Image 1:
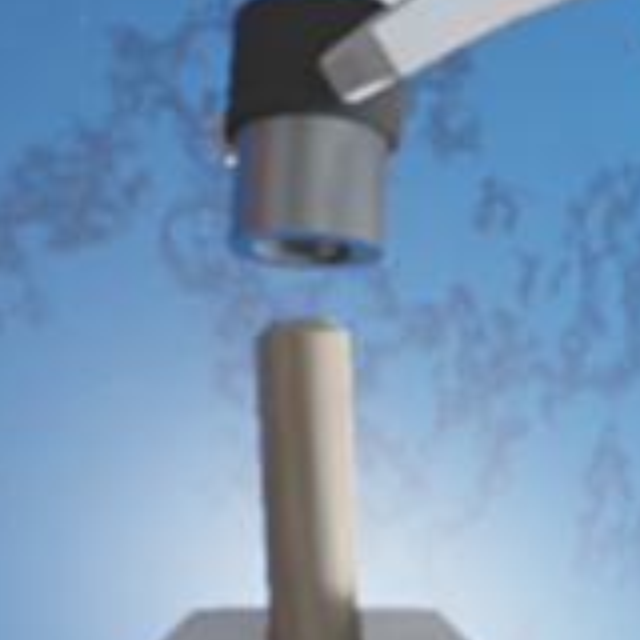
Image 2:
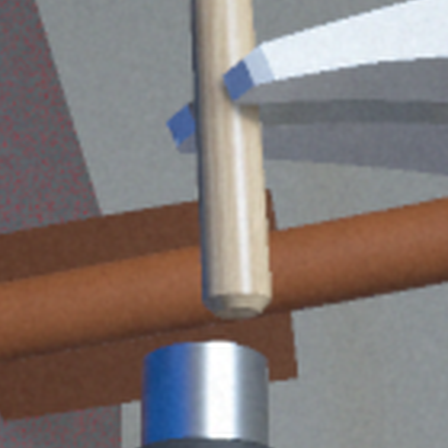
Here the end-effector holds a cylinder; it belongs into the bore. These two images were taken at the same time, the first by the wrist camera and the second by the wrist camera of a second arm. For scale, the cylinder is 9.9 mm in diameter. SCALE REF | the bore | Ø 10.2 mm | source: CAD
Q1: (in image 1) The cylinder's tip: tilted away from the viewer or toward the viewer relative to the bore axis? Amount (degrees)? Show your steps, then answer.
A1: If it were straight, the cylinder would be seen about 79° from end-on
It's seen about 85° from end-on
Its back end leans 85 - 79 = 6° away from the viewer, so its tip points toward the viewer
Answer: 6 degrees toward
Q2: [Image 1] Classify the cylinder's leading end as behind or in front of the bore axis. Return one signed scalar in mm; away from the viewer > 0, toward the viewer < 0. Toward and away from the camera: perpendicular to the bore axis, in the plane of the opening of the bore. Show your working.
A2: Image 1: tip at (299,319), bore at (305,251)
Image 2: tip at (237,313), bore at (204,364)
Let g be the gap along the axis, d the offset away from image 1's camera, and s the offset to the right in image 1
s ≈ -0.2 mm
In image 1 it looks 7.2 mm out along the axis: 0.97 g + 0.25 d = 7.2
In image 2 it looks 4.7 mm across the axis (right is positive): -0.86 d + 0.52 s = 4.7
Solving: g = 8.9 mm, d = -5.6 mm
Answer: -5.6
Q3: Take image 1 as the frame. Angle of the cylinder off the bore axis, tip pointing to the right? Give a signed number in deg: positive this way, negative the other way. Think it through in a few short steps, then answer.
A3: Tip at (299,319)
30 mm back along its center line: (312,603)
If it were straight, that would be at (284,606)
The difference has a component of 28.5 px to the right
At about 9.54 px/mm, that's 28.5 / 9.54 = 3.0 mm
Its back end leans asin(3.0 / 30) = 6° that way, so its tip points to the left
Answer: -6
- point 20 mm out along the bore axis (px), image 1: (295,430)
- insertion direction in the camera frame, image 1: [0.05, -1.00, 0.00]
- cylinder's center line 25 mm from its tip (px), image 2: (229,153)
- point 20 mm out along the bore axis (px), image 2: (204,234)
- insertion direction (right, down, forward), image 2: [0.00, 0.97, -0.25]
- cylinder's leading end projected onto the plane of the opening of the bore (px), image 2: (238,371)
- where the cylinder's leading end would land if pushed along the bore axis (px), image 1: (304,238)
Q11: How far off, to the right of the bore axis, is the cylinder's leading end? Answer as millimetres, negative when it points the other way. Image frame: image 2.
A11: 4.6
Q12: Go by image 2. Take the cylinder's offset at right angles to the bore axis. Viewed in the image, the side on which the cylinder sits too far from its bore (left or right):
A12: Right
